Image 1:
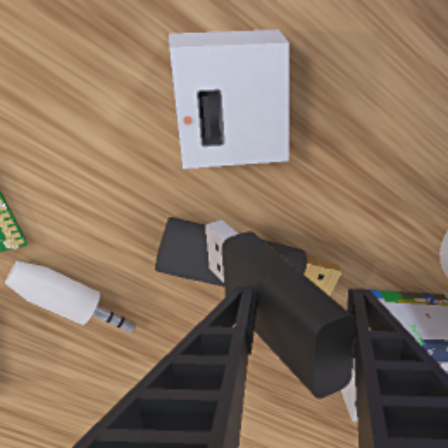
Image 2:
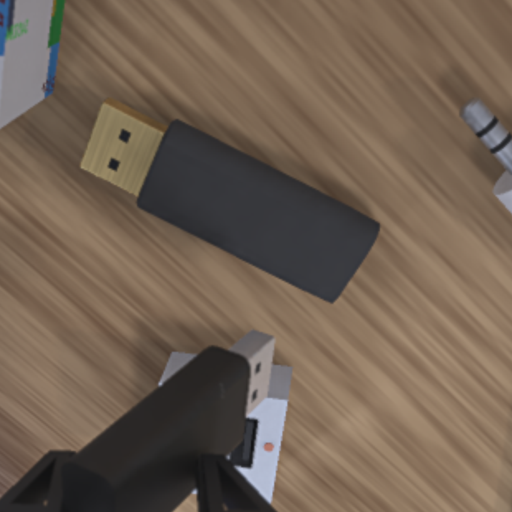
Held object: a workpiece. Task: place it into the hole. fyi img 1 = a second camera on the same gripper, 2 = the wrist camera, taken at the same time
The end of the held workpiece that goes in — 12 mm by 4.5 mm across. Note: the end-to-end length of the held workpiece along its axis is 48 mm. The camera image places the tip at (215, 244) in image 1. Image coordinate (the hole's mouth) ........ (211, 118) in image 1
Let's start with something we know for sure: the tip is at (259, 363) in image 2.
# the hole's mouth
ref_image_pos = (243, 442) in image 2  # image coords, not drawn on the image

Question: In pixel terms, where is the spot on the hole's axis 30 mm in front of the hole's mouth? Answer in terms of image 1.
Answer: (223, 173)
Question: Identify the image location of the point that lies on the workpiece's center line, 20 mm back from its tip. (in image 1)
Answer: (257, 284)
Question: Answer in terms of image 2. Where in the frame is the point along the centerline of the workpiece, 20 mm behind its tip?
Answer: (199, 418)
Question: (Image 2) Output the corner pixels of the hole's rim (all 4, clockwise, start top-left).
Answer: (234, 416), (258, 419), (251, 468), (228, 464)
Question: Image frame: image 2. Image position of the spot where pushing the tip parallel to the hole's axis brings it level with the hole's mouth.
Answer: (267, 330)
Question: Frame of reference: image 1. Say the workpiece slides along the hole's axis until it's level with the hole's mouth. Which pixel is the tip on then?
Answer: (211, 219)
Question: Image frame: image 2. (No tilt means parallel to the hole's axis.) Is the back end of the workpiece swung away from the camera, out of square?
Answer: Yes
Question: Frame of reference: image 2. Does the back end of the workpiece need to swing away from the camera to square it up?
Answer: No
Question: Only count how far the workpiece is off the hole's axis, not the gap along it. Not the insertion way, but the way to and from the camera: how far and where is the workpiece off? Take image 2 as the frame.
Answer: 25.8 mm too close to the camera
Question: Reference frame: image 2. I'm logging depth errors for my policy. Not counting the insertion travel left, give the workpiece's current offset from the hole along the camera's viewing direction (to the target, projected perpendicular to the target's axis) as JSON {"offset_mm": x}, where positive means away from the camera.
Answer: {"offset_mm": -25.8}
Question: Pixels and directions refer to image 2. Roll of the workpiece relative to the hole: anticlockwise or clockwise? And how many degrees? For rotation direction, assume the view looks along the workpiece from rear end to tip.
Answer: 0°
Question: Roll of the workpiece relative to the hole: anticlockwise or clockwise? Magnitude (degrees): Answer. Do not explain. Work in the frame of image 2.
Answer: 0°
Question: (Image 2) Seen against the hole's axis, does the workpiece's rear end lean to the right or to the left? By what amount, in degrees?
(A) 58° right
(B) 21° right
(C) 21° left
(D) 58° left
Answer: C
